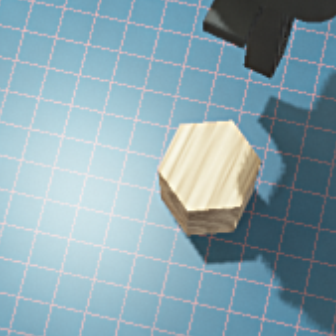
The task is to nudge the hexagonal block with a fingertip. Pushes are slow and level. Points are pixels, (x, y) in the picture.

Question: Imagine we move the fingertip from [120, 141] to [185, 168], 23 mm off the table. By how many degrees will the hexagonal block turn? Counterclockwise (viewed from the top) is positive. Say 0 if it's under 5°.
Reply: 0
